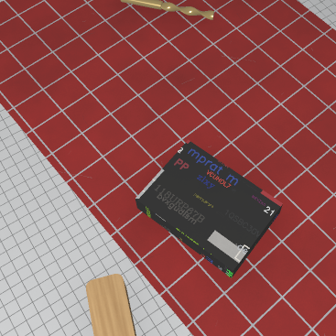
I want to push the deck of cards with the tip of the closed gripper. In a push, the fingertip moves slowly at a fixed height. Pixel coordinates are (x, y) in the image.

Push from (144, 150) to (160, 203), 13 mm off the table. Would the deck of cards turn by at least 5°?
Yes
